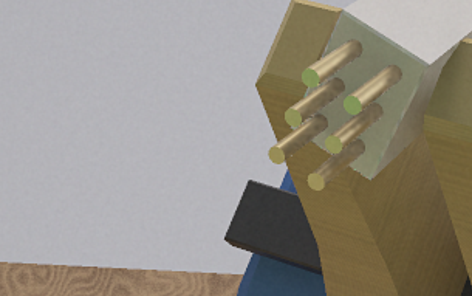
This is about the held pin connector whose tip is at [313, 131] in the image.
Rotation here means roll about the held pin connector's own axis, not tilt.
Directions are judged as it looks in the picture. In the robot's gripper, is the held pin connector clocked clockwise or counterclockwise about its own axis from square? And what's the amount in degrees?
19.8° clockwise

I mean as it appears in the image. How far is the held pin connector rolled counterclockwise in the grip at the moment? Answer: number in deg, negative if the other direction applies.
-19.8

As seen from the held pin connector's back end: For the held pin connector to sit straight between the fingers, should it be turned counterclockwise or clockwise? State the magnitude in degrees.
19.8° clockwise

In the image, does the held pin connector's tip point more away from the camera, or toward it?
Toward

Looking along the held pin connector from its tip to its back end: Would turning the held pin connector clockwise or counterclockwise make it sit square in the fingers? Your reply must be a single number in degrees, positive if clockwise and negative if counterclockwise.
-19.8
